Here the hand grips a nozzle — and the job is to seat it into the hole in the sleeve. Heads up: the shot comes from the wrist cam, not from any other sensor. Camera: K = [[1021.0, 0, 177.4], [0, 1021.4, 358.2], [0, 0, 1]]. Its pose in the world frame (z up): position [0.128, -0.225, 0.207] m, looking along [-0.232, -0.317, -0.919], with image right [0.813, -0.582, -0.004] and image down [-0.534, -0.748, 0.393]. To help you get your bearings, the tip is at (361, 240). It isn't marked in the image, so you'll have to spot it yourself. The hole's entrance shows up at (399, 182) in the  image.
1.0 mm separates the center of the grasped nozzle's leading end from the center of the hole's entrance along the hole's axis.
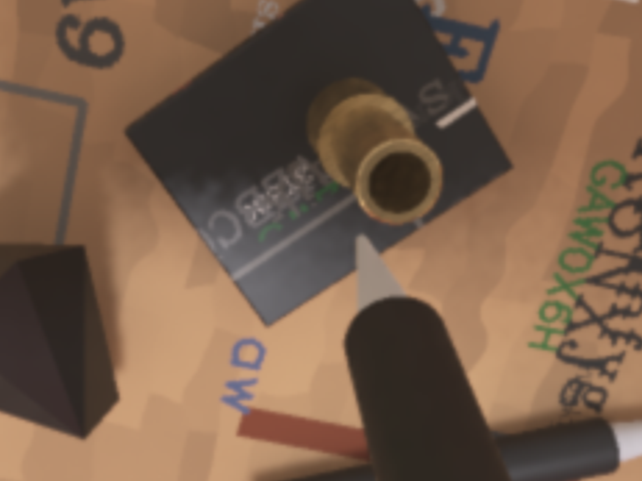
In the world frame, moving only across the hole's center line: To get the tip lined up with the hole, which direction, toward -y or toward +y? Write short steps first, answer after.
Move to the right ≈ 5.2 mm, along [0.81, -0.58, 0.00]
Move toward the bottom of the picture ≈ -8.7 mm, along [-0.58, -0.81, 0.00]
y: 5.2 × -0.58 + -8.7 × -0.81 = 4.0 mm
Answer: +y
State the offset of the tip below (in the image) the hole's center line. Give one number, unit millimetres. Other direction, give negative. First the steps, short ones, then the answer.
Tip at (361, 240), hole at (399, 182)
Gap along the axis ≈ 1.0 mm
Pushed straight in, it lands at (360, 238)
Its miss has a component of 56.2 px toward the bottom of the picture
Scale that way ≈ 6.49 px/mm
Offset = 56.2 / 6.49 = 8.7 mm
Answer: 8.7
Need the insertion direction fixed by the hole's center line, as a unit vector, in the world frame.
[0.00, 0.00, -1.00]
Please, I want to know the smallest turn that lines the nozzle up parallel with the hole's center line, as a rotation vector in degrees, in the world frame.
[-6, 5, 0]
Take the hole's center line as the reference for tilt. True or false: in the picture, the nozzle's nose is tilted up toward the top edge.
True
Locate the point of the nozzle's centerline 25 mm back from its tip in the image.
(388, 321)
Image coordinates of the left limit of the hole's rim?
(367, 182)
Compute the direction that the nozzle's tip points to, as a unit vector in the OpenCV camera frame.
[0.01, -0.52, 0.85]
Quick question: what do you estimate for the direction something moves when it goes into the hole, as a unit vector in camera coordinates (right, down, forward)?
[0.00, -0.39, 0.92]
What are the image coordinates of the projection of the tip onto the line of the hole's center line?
(401, 184)
